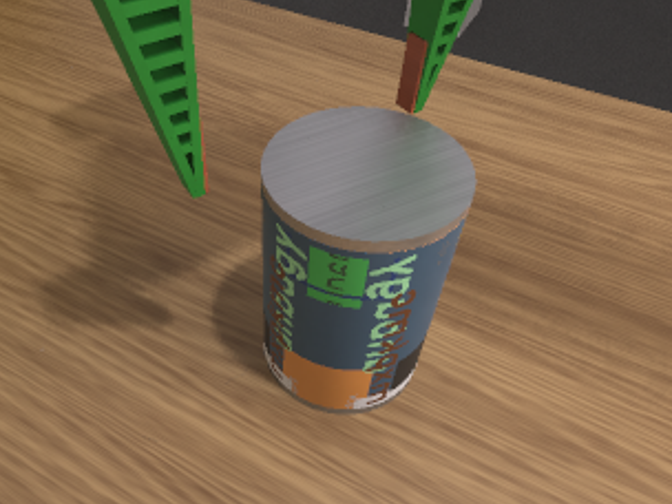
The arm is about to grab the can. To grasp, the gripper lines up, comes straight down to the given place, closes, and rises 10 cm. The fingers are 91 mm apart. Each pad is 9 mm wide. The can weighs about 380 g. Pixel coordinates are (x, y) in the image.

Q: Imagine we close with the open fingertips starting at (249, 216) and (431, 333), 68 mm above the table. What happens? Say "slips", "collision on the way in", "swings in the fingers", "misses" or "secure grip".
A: secure grip
